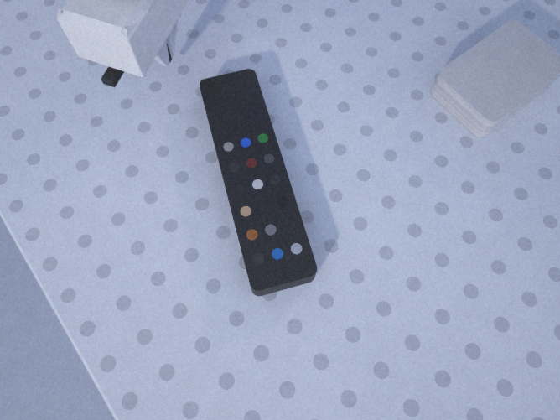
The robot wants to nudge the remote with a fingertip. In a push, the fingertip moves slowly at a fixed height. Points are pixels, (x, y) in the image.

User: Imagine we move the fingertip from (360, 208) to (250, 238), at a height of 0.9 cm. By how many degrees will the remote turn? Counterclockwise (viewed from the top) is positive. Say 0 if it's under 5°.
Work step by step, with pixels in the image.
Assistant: In the image, it goes mostly left.
The center of mass is at (253, 173).
The push's line passes below the center of mass.
Pushing left, below the center of mass, turns it clockwise.
Answer: -24
